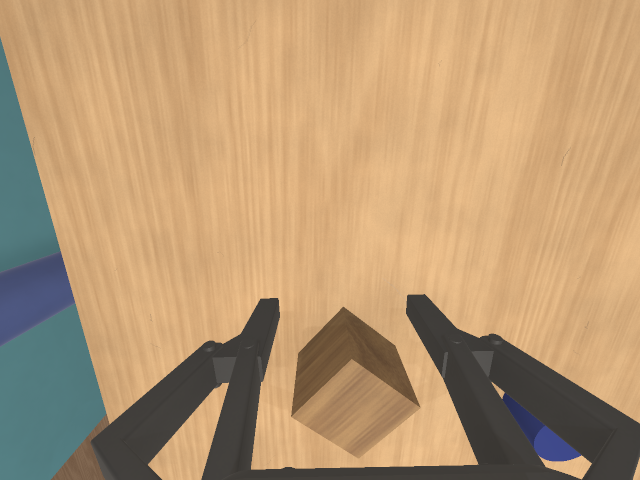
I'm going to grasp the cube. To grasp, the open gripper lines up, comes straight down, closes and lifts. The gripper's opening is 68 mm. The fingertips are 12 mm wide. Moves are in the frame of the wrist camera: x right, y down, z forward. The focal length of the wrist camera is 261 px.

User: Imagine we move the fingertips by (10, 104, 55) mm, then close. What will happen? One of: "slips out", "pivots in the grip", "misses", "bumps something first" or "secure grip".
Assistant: misses

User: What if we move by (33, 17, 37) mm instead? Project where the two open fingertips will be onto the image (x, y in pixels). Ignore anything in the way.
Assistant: (336, 319) and (437, 316)
